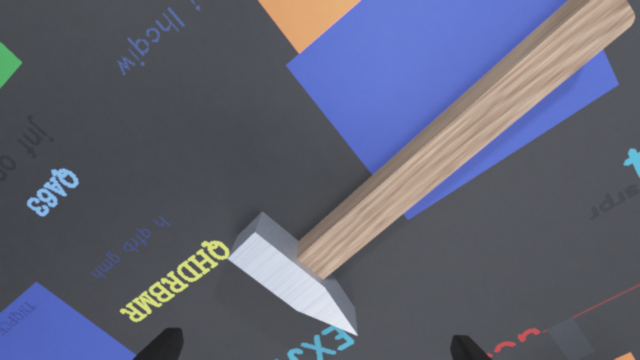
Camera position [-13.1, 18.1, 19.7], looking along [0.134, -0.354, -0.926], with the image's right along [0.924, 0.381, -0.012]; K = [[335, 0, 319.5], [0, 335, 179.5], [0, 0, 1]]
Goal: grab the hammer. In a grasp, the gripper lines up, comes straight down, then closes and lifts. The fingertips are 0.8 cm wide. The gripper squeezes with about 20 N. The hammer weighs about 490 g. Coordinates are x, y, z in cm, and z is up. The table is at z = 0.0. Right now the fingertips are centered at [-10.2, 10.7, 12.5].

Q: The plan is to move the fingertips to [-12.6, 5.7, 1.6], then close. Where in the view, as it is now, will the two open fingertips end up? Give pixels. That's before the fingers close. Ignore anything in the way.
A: [193, 240] and [317, 243]

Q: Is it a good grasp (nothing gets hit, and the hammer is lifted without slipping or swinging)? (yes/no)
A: no
